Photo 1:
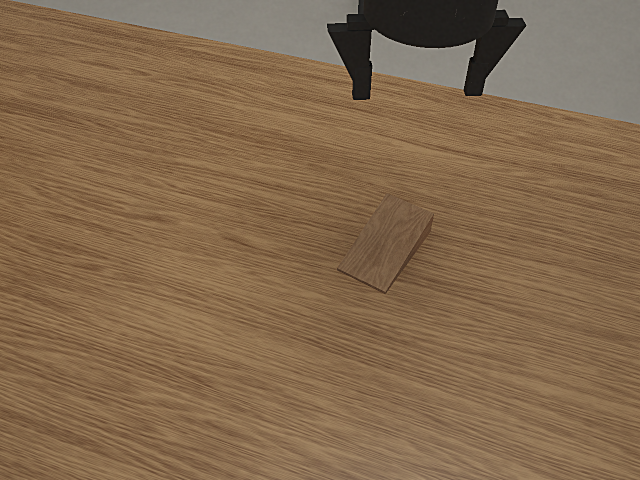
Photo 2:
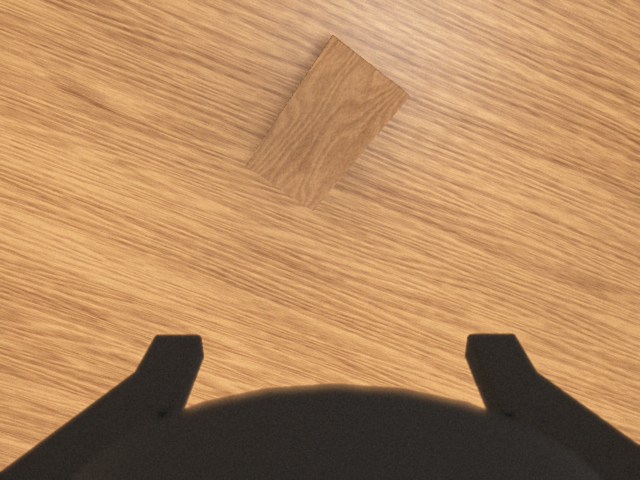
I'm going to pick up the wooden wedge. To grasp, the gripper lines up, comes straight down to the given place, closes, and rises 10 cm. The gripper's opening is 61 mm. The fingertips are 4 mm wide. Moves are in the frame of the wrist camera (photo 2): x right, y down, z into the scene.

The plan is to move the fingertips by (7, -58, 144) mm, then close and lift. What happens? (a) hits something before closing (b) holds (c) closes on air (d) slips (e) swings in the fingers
c

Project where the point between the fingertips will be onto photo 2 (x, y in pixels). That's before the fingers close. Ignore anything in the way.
(339, 176)
